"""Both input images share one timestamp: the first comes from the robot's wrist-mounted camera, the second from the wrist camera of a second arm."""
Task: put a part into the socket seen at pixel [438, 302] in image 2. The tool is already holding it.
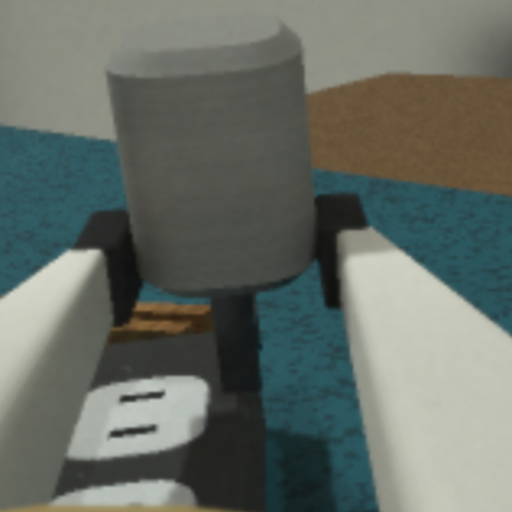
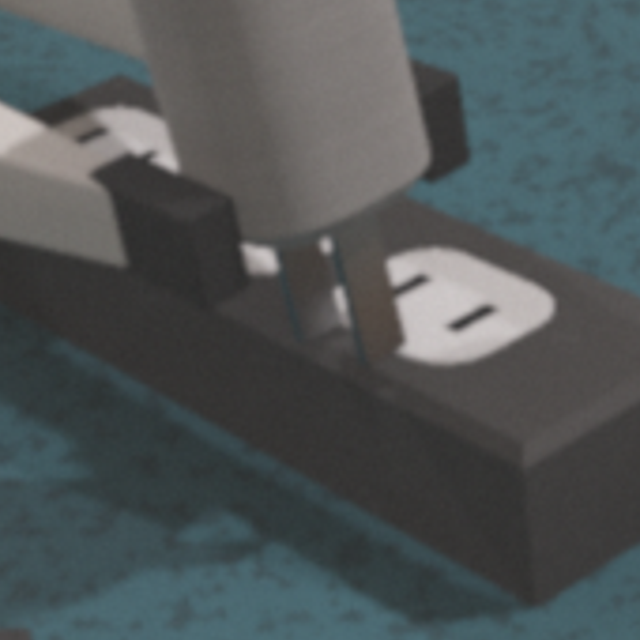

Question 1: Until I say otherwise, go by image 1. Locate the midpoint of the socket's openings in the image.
[137, 413]
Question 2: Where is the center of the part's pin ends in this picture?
[243, 370]
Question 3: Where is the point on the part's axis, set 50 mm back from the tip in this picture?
[206, 71]
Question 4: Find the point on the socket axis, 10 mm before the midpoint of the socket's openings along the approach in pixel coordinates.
[126, 356]
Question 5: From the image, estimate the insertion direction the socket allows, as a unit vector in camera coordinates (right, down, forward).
[0.11, 0.94, 0.32]
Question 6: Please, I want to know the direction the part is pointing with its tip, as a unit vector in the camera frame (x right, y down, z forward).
[0.06, 0.89, 0.44]
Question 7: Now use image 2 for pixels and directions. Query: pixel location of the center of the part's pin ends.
[352, 345]
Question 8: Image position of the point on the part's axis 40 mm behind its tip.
[271, 36]
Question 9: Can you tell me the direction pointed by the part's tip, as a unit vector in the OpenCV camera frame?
[0.22, 0.84, 0.50]
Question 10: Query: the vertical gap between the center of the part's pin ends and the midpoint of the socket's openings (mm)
3.3 mm
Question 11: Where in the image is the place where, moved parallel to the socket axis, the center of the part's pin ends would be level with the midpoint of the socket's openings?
[355, 368]
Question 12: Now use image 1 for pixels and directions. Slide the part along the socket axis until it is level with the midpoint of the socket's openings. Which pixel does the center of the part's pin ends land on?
[246, 389]
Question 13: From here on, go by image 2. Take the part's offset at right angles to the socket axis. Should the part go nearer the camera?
No
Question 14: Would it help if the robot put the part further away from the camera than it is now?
Yes
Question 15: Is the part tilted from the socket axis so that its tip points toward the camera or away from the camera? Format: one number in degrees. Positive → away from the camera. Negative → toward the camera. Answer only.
-5
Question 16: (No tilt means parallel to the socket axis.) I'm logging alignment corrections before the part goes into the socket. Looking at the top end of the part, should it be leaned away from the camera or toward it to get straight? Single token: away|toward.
toward
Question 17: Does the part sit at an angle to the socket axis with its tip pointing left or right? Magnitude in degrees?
Right, 6 deg
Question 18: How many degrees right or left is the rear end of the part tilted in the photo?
6° left.
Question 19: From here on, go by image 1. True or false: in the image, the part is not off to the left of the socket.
True
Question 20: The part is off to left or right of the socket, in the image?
Right
